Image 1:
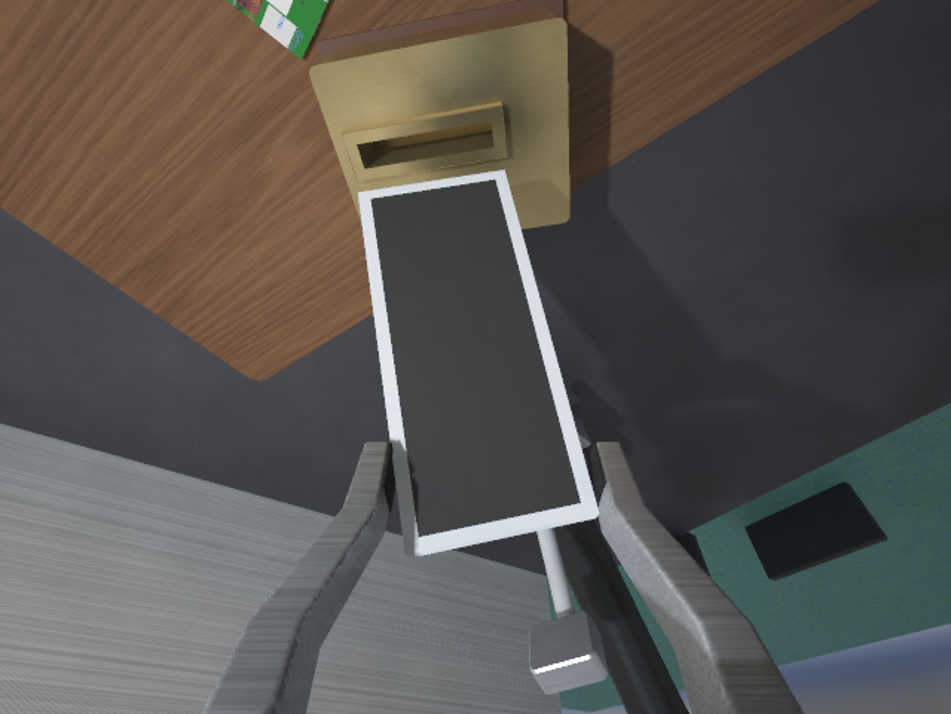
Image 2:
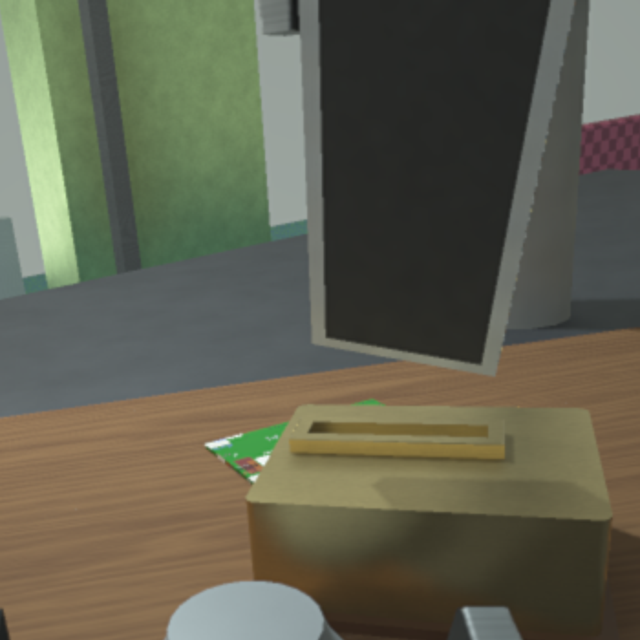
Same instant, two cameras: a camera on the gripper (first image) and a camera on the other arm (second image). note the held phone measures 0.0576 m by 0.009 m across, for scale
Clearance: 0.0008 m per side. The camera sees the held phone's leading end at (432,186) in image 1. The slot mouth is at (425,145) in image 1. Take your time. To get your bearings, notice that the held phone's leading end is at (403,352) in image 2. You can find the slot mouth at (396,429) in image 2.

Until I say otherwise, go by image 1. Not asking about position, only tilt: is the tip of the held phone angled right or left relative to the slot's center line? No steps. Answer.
left
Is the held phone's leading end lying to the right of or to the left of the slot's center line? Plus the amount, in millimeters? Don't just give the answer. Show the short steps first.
Tip at (432,186), slot at (425,145)
Gap along the axis ≈ 29.6 mm
Pushed straight in, it lands at (437,160)
Its miss has a component of 14.2 px right
Scale that way ≈ 2.31 px/mm
Offset = 14.2 / 2.31 = 6.1 mm
=> right, 6.1 mm
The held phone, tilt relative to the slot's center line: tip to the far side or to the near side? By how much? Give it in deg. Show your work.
Tip at (432,186)
50 mm back along its center line: (454,296)
If it were straight, that would be at (422,249)
The difference has a component of 49.1 px to the far side
At about 2.55 px/mm, that's 49.1 / 2.55 = 19.3 mm
Its back end leans asin(19.3 / 50) = 23° that way, so its tip points to the near side
=> near side, 23°
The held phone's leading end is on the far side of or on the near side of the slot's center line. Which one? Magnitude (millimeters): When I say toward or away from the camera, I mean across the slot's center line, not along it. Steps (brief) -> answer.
Image 1: tip at (432,186), slot at (425,145)
Image 2: tip at (403,352), slot at (396,429)
Let g be the gap along the axis, d the offset away from image 1's camera, and s the offset to the right in image 1
s ≈ 6.2 mm
In image 1 it looks 13.4 mm out along the axis: 0.31 g + 0.95 d - 0.04 s = 13.4
In image 2 it looks 24.5 mm out along the axis: 0.92 g - 0.33 d - 0.2 s = 24.5
Solving: g = 29.7 mm, d = 4.7 mm
=> far side, 4.7 mm
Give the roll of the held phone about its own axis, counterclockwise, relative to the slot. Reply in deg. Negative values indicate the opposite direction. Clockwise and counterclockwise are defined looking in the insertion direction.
-6
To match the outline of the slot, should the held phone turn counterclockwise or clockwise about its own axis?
counterclockwise
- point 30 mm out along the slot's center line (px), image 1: (419,170)
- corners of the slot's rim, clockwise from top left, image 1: (356,144), (491,120), (494,147), (364,169)
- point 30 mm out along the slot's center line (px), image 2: (394,344)
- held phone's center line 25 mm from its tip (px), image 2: (408,293)
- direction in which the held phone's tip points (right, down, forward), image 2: [0.13, 0.60, 0.79]
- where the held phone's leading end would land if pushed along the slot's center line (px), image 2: (404,437)
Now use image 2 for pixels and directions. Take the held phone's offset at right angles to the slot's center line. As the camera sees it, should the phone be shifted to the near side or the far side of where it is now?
the far side
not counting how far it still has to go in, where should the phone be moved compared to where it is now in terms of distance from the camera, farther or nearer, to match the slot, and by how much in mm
farther, 7.3 mm
